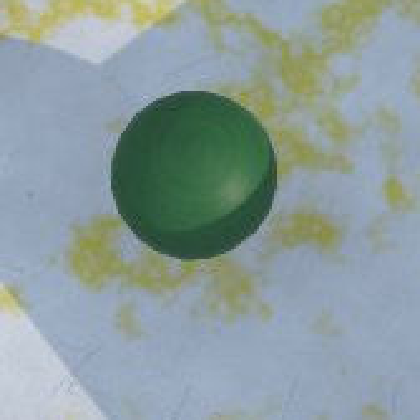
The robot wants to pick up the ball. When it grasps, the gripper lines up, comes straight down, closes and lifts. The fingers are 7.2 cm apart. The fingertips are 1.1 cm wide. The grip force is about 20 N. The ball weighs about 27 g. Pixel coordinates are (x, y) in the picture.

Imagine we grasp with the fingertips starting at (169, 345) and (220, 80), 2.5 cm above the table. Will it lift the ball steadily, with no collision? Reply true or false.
true
